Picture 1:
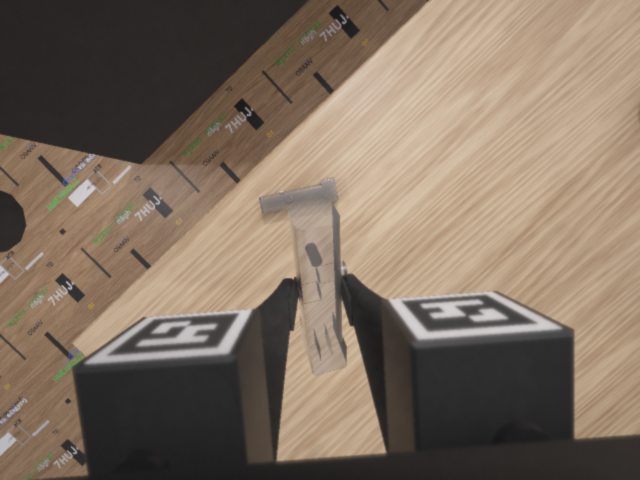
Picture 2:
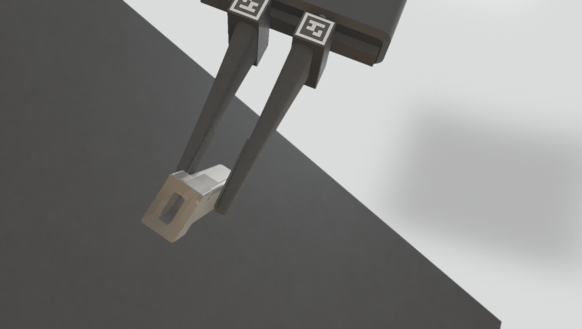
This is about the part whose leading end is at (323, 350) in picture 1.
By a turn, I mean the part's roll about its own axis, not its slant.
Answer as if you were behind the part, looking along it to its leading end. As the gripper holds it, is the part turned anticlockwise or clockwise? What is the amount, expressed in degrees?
13° anticlockwise
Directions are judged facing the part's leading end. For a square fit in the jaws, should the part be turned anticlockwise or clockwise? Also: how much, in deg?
13° anticlockwise
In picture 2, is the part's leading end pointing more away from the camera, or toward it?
toward
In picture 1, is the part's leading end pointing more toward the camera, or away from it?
away
